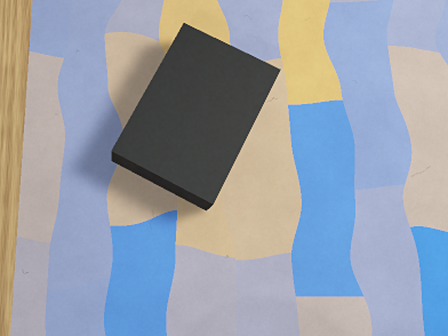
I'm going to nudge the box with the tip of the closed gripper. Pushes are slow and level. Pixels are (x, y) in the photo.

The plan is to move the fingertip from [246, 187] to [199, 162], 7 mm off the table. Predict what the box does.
It slides, and turns clockwise by about 20° (seen from above).
